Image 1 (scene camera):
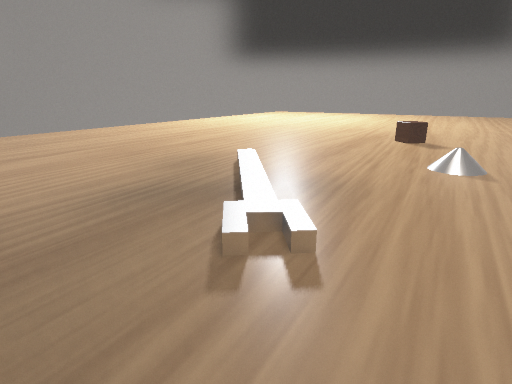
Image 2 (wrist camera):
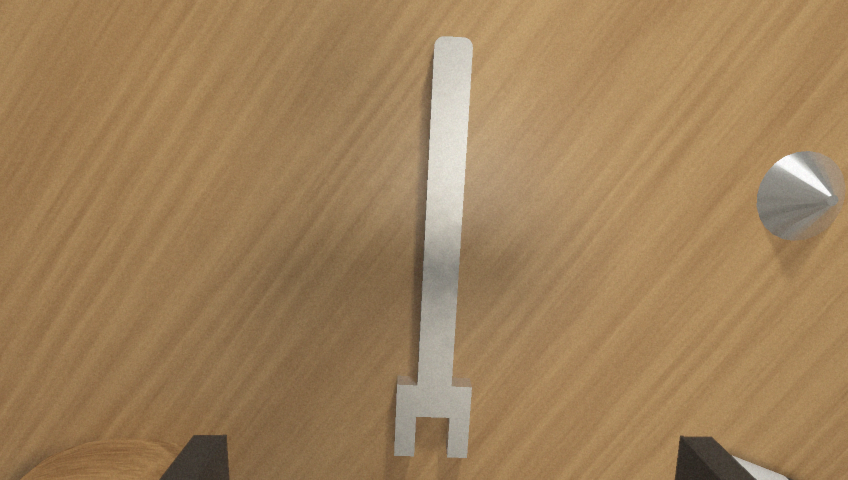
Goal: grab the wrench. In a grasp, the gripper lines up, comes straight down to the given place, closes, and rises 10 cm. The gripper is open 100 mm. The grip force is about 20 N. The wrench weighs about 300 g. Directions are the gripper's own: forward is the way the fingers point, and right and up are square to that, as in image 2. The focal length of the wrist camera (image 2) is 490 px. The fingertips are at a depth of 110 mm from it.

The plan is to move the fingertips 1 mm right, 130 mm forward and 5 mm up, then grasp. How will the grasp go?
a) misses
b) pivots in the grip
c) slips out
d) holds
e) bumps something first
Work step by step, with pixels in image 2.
Open fingertips: (331, 284) and (538, 286)
Their height above the table: 5 mm
Way in: clear.
The fingers overlap it by 5 mm from their tips.
Width at the pads: 16 mm
Once gripped, the pads press on it head-on.
Weight: about 300 g
Center of mass: (439, 279), 3 mm horizontally from the middle of where it's gripped
The pads can hold that.
Answer: d

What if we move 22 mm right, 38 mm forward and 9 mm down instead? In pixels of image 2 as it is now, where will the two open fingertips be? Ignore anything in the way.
(350, 414) and (678, 415)

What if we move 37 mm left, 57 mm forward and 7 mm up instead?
(177, 338) and (479, 340)

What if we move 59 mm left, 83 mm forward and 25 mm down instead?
(160, 389) and (413, 390)

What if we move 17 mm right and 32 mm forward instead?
(329, 394) and (674, 395)

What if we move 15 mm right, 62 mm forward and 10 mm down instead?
(340, 379) and (622, 381)

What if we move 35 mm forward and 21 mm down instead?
(276, 453) and (608, 453)

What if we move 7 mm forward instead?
(239, 447) and (661, 448)
